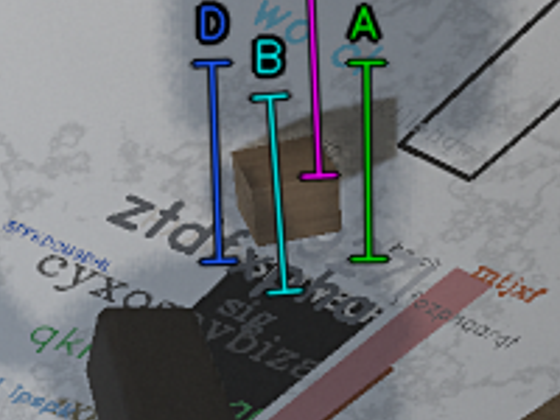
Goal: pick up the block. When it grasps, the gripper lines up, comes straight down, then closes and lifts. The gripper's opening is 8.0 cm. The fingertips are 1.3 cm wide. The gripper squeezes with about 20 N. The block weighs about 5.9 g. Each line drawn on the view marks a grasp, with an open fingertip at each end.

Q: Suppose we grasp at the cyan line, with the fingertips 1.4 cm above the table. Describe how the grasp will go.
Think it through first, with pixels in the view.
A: Open fingertips: [269, 96] and [284, 291]
Way in: clear.
The fingers overlap it by 0.3 cm from their tips.
Width at the pads: 2.3 cm
Once gripped, the pads press on it head-on.
Weight: about 5.9 g
Center of mass: [285, 190], 0.4 cm horizontally from the middle of where it's gripped
The pads can hold that.
Answer: It's held firmly, and lifts cleanly.
